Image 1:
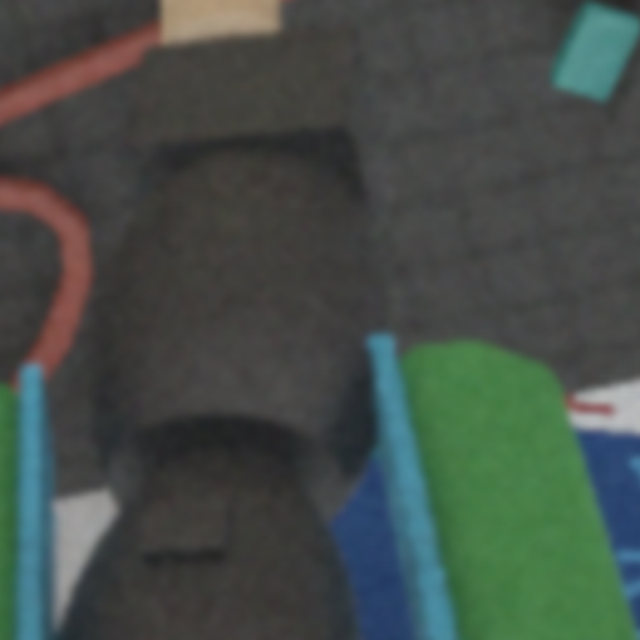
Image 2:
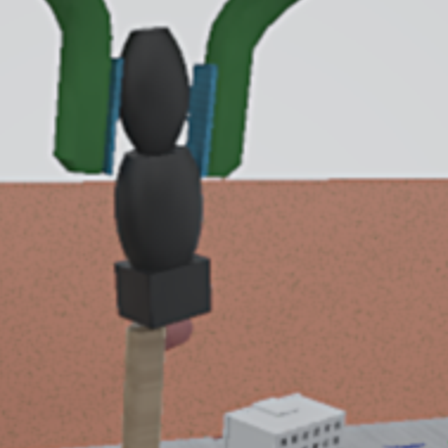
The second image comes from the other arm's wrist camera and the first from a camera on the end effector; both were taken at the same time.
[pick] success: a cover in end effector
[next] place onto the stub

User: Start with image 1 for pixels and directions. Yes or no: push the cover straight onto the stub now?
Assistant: No. Swing the cover's tail end 7 degrees right, pivoting on its leading end. Move the cover 2.1 mm left and 1.7 mm closer to the camera. Then guide it straight on.

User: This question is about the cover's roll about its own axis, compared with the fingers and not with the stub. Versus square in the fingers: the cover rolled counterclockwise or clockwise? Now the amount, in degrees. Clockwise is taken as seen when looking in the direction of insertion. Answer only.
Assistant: Counterclockwise, 9 degrees
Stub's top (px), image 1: (222, 56)
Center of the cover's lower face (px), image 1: (266, 104)
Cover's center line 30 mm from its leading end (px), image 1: (209, 616)
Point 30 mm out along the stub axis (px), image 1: (241, 538)
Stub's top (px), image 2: (146, 323)
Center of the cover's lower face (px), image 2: (164, 314)
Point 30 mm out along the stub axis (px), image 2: (154, 114)
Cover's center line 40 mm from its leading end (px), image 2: (149, 30)
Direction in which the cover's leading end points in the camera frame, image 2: [0.05, 0.94, 0.33]
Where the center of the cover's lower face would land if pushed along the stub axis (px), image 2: (164, 325)
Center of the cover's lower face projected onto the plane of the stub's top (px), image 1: (265, 84)

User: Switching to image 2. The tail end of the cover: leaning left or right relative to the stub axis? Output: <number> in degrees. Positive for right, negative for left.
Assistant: -5

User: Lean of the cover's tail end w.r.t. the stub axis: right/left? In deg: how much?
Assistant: Left, 5 degrees
